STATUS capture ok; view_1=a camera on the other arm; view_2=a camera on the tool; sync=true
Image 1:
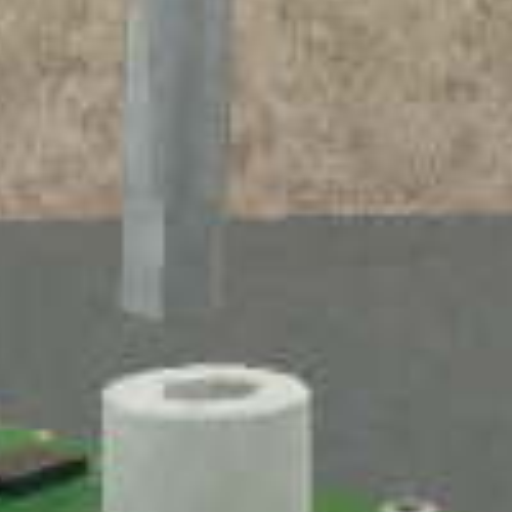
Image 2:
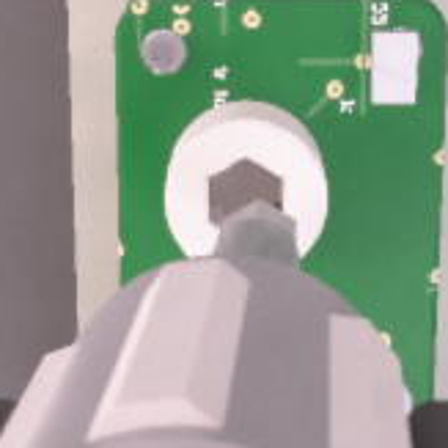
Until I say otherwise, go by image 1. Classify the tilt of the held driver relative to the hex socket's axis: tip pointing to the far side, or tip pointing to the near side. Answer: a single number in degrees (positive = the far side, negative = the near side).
-1

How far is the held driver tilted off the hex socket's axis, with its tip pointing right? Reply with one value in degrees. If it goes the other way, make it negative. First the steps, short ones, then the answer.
Tip at [170, 314]
20 mm back along its center line: [180, 74]
If it were straight, that would be at [166, 74]
The difference has a component of 13.9 px right
At about 12.24 px/mm, that's 13.9 / 12.24 = 1.1 mm
Its tail end leans asin(1.1 / 20) = 3° that way, so its tip points left
=> -3

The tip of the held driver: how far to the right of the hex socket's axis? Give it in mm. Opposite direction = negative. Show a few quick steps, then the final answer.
Tip at [170, 314], hex socket at [205, 388]
Gap along the axis ≈ 6.3 mm
Pushed straight in, it lands at [171, 388]
Its miss has a component of 33.6 px left
Scale that way ≈ 12.07 px/mm
Offset = 33.6 / 12.07 = 2.8 mm
=> -2.8

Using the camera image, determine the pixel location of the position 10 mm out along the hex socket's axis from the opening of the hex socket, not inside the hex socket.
[203, 270]

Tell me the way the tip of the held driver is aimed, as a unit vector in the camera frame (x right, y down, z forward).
[-0.05, 0.99, 0.09]

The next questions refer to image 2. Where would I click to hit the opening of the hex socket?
[246, 201]

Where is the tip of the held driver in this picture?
[259, 239]

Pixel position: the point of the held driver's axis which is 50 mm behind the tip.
[233, 387]

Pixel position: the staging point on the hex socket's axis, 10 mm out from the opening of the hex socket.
[246, 224]

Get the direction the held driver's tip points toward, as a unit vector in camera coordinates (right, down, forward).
[0.09, -0.31, 0.95]

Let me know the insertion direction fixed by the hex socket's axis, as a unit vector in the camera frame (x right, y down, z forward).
[0.03, -0.34, 0.94]

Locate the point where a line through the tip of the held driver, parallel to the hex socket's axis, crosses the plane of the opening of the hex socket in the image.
[259, 224]

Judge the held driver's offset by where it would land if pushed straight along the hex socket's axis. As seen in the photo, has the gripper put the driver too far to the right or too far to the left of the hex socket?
It has put it too far to the right.

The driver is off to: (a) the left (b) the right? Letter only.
b
